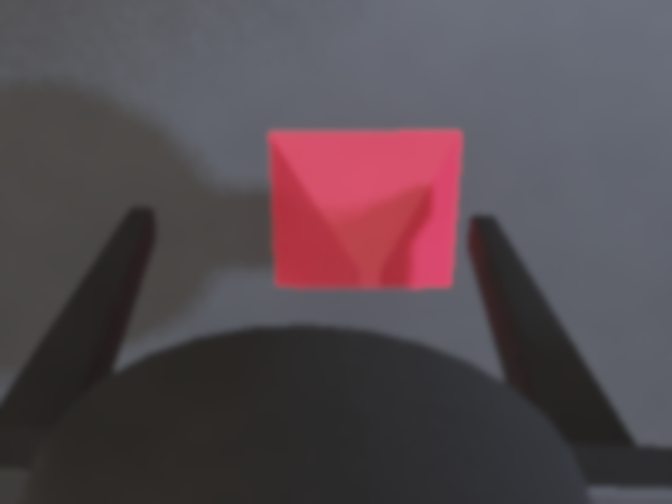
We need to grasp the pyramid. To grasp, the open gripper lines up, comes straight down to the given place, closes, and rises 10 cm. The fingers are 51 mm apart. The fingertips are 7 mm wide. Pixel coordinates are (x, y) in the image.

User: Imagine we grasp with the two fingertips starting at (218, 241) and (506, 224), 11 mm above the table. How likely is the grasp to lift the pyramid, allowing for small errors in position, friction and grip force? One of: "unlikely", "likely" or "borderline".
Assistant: borderline
